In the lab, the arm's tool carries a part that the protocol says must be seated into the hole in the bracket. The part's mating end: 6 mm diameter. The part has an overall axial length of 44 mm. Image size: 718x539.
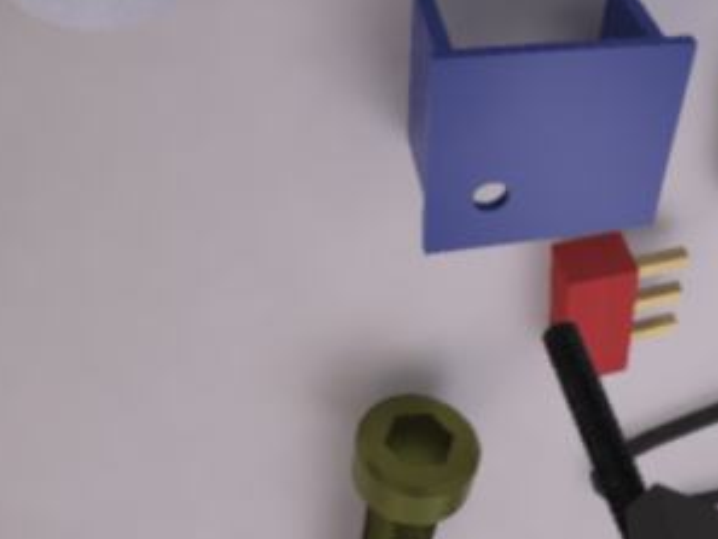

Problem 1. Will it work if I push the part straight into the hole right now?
Not yet. Shift the part 2 mm left and 2 mm towards the camera. Then slide it straight in.
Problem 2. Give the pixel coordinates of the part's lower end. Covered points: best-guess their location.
(559,332)
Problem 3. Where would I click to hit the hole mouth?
(491,197)
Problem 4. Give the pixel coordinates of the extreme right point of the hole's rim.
(509,190)
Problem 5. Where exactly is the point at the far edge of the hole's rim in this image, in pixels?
(496,210)
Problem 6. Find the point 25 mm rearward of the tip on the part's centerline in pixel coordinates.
(616,470)
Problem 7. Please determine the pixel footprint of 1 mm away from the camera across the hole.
4.2
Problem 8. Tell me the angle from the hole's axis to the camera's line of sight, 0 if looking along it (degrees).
45°
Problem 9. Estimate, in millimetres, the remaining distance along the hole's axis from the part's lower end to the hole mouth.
30 mm
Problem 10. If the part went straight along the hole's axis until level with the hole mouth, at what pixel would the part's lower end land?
(507,199)
